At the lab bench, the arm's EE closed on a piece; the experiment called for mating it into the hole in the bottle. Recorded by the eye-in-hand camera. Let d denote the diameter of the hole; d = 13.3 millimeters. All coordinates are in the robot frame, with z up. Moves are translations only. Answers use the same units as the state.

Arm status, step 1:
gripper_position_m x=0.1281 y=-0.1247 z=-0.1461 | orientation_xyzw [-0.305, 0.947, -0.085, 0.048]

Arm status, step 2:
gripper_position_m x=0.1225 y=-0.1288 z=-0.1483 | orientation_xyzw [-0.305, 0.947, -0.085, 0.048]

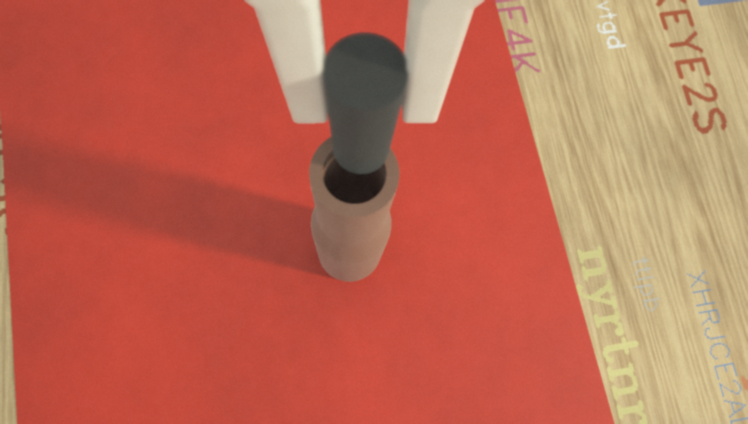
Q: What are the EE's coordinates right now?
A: x=0.1225 y=-0.1288 z=-0.1483

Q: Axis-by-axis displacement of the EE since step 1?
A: x=-0.0056 y=-0.0041 z=-0.0022

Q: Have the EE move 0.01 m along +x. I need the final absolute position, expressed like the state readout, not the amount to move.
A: x=0.1325 y=-0.1288 z=-0.1483

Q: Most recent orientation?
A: [-0.305, 0.947, -0.085, 0.048]
